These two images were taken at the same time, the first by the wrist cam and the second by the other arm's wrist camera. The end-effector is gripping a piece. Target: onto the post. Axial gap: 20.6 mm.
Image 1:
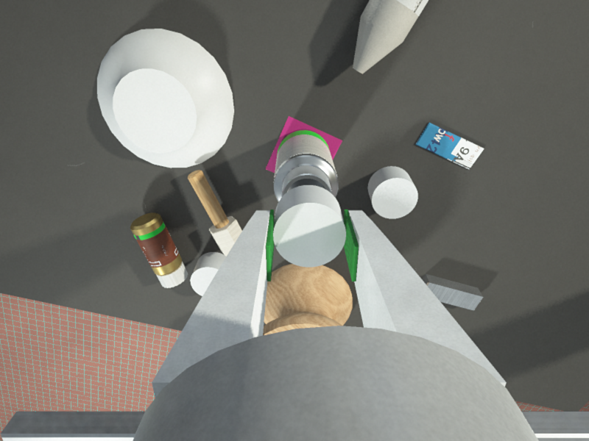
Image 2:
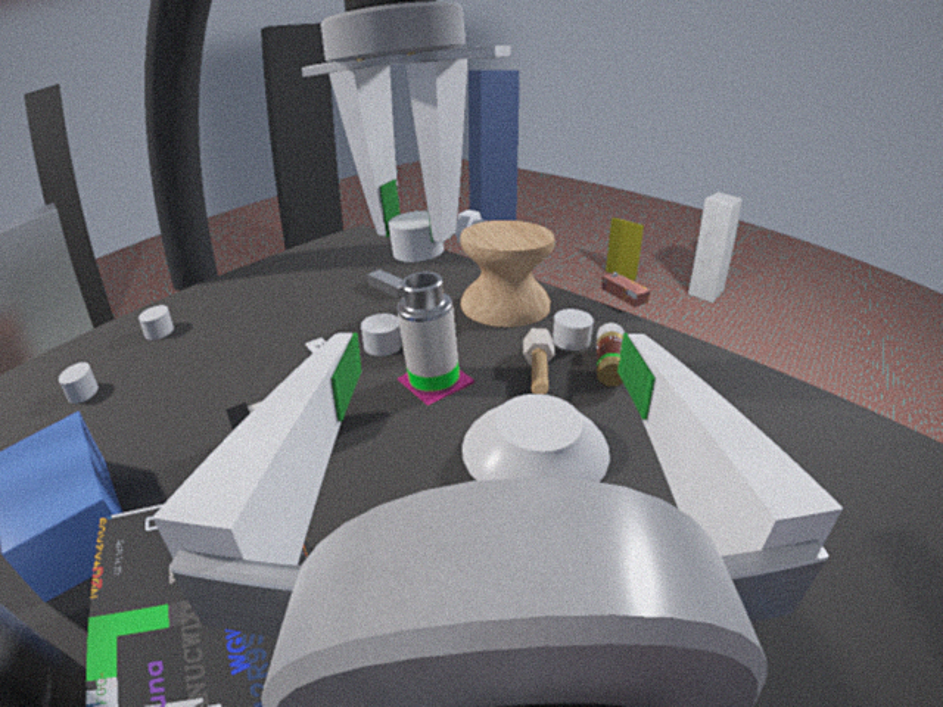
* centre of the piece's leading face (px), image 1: (307, 215)
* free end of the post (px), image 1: (306, 198)
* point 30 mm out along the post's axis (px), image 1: (308, 222)
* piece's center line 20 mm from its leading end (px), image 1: (309, 234)
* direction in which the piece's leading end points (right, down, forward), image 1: [0.00, -0.44, 0.90]
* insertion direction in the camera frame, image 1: [0.00, -0.44, 0.90]
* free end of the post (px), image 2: (421, 280)
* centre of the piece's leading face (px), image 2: (418, 251)
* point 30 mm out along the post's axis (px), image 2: (416, 238)
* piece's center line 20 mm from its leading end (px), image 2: (414, 222)
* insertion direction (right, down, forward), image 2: [0.07, 0.82, 0.58]
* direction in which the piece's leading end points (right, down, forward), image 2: [0.07, 0.82, 0.58]
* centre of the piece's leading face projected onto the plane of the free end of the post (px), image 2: (422, 280)
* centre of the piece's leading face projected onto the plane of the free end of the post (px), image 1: (306, 199)
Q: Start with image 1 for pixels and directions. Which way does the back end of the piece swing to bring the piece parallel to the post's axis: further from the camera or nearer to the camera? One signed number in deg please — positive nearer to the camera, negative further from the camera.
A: 0
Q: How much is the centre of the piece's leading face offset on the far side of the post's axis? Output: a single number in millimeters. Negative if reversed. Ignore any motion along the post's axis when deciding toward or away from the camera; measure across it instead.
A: 0.6
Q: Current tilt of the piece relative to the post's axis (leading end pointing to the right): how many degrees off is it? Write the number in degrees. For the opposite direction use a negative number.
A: 0
